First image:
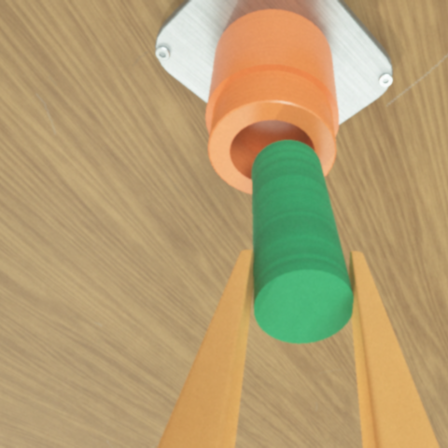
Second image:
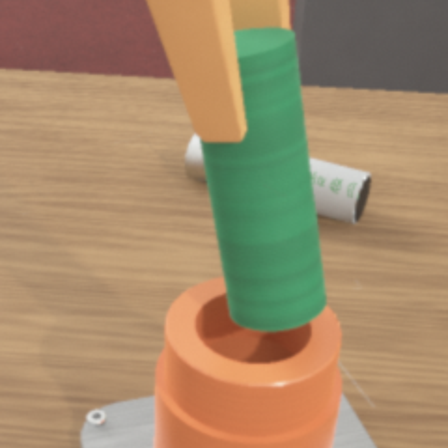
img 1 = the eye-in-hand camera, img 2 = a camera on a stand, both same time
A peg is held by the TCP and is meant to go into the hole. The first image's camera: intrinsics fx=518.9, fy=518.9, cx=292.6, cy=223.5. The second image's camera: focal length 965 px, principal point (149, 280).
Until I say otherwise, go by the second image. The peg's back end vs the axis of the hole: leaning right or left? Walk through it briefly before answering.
Tip at (277, 305)
50 mm back along its center line: (244, 83)
If it were straight, that would be at (301, 94)
The difference has a component of 58.3 px left
At about 5.28 px/mm, that's 58.3 / 5.28 = 11.0 mm
Its back end leans asin(11.0 / 50) = 13° that way, so its tip points right
So: left

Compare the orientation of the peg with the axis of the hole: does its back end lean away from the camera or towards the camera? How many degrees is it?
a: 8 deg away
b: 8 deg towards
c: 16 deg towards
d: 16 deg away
a

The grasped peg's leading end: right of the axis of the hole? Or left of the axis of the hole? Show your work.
Tip at (277, 305), hole at (253, 325)
Gap along the axis ≈ 3.9 mm
Pushed straight in, it lands at (276, 319)
Its miss has a component of 22.5 px right
Scale that way ≈ 4.6 px/mm
Offset = 22.5 / 4.6 = 4.9 mm
So: right

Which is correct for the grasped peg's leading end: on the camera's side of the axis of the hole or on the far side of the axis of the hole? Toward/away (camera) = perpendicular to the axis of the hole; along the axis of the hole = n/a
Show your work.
The second image: tip at (277, 305), hole at (253, 325)
The first image: tip at (286, 172), hole at (272, 154)
Let g be the gap along the axis, d the offset away from the second image's camera, and s the offset to the right in the second image
s ≈ 4.9 mm
In the second image it looks 4.8 mm out along the axis: 0.78 g + 0.63 d - 0.01 s = 4.8
In the first image it looks 4.4 mm across the axis (right is positive): 0.94 d + 0.34 s = 4.4
Solving: g = 3.9 mm, d = 2.9 mm
So: far side
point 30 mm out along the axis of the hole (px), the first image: (271, 231)
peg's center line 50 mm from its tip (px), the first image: (301, 283)
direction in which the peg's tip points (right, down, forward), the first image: [-0.07, -0.57, 0.82]
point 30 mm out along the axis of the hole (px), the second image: (264, 208)
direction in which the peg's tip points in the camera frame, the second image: [0.19, 0.88, 0.44]
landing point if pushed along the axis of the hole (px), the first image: (286, 163)
